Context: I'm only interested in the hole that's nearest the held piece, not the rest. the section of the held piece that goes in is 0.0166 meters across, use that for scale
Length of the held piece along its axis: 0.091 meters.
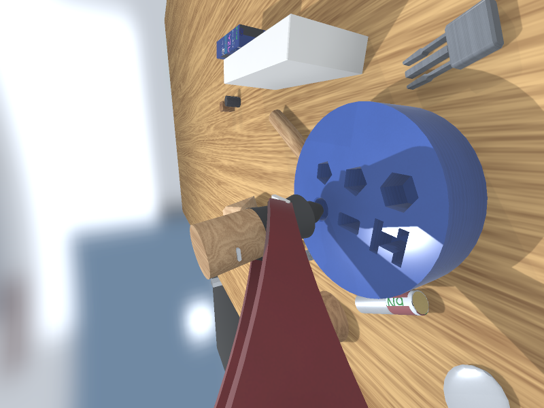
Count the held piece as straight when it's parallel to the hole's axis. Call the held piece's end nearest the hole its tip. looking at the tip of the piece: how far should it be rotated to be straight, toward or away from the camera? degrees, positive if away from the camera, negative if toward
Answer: -4°
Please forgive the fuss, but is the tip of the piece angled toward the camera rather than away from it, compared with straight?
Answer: No
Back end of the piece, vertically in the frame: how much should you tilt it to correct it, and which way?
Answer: 9°, up
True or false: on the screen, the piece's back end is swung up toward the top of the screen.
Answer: False
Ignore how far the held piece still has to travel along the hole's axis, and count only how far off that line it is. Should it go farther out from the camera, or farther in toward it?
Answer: Farther out from the camera, 2.1 mm.
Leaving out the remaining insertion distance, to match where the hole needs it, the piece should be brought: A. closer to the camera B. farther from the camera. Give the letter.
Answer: B
